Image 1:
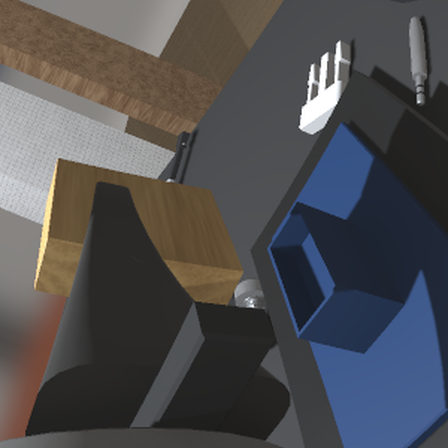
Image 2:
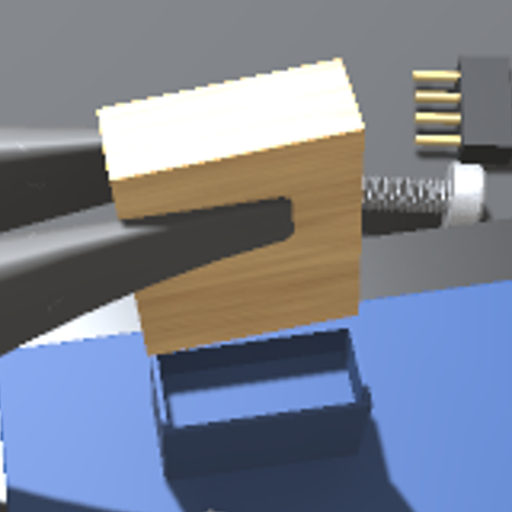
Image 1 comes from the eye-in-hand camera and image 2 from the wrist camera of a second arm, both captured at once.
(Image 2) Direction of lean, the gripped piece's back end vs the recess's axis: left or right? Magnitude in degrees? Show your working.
Leading end at (244,303)
50 mm back along its center line: (228,131)
If it were straight, that would be at (258,157)
The difference has a component of 32.8 px left
At about 5.59 px/mm, that's 32.8 / 5.59 = 5.9 mm
Its back end leans asin(5.9 / 50) = 7° that way, so its leading end points right
So: left, 7°
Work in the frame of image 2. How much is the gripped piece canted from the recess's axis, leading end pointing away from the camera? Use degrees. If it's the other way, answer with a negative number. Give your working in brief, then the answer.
Leading end at (244,303)
50 mm back along its center line: (228,131)
If it were straight, that would be at (258,157)
The difference has a component of 25.6 px away from the camera
At about 4.57 px/mm, that's 25.6 / 4.57 = 5.6 mm
Its back end leans asin(5.6 / 50) = 6° that way, so its leading end points toward the camera
So: -6
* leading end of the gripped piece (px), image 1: (215,249)
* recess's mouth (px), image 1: (298,264)
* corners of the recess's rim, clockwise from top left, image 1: (296,206), (335,285), (299,331), (269,247)
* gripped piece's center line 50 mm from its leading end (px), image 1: (57,220)
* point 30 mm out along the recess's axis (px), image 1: (222,238)
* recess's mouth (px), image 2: (259,377)
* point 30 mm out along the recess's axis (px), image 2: (268,312)
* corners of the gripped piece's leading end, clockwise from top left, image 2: (135,291), (339,250), (358,315), (147,357)
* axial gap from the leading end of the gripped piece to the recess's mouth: 32.1 mm
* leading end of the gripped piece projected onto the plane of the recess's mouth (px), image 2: (238,373)
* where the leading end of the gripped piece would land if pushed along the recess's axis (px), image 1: (299,277)
